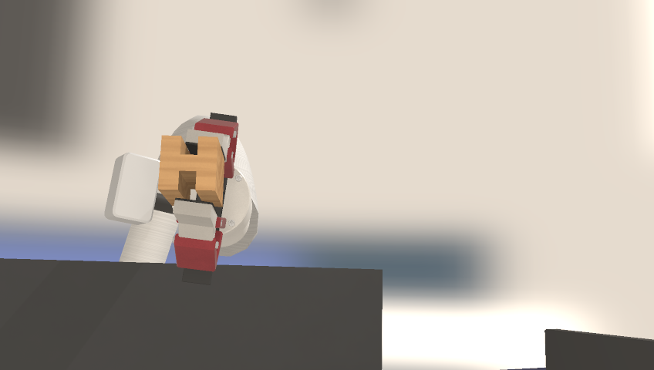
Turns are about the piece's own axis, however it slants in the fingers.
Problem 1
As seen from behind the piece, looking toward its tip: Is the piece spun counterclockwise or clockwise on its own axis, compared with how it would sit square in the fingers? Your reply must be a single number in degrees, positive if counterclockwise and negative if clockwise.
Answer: -6
